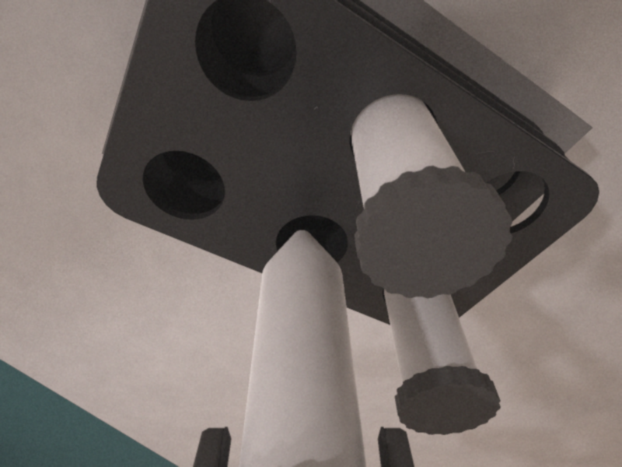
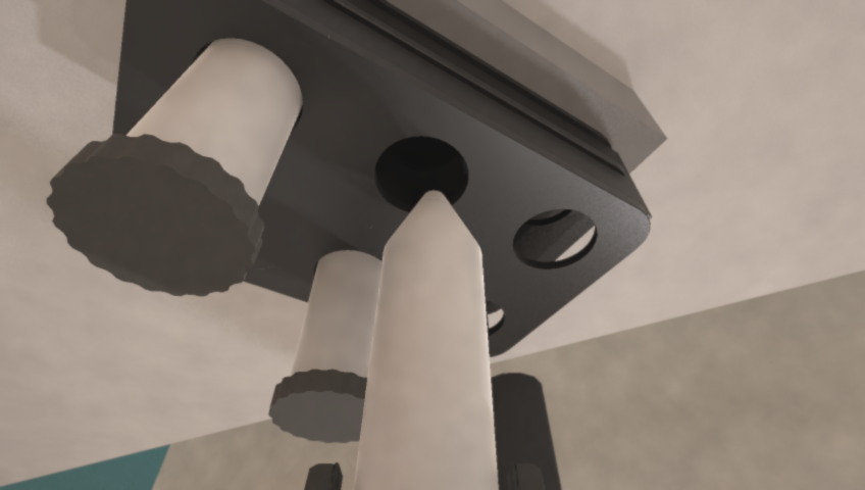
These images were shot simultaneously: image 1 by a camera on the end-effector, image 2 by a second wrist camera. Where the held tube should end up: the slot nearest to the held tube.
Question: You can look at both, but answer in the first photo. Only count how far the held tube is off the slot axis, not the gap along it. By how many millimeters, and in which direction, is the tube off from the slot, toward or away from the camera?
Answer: 5.9 mm toward the camera
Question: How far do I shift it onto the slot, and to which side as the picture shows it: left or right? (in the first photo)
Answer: 3.9 mm to the right
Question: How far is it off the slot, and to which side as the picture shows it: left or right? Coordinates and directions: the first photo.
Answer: 3.9 mm to the left
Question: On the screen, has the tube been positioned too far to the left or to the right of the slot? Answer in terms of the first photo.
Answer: It has been positioned too far to the left.
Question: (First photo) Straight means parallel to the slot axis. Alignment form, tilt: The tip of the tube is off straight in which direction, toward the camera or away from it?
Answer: The tip is off straight by 3° away from the camera.
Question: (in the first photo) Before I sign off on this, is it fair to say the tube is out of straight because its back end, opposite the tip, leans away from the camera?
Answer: No
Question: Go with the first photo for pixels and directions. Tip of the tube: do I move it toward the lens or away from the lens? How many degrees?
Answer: Toward the lens, 3°
